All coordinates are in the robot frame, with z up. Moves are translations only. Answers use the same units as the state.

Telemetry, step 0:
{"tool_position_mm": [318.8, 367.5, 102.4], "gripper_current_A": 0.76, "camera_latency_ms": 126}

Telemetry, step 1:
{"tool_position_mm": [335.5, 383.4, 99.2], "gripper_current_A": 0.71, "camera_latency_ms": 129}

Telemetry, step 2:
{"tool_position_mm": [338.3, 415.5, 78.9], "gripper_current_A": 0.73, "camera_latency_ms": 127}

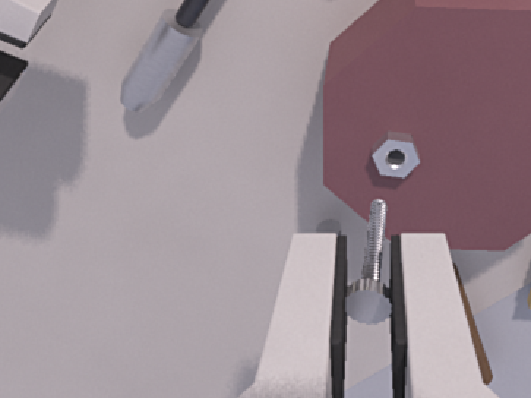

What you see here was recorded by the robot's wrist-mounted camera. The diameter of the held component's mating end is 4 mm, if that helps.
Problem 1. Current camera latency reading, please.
127 ms
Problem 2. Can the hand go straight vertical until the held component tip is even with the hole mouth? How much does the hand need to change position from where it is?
[0.0, 0.0, -24.4]
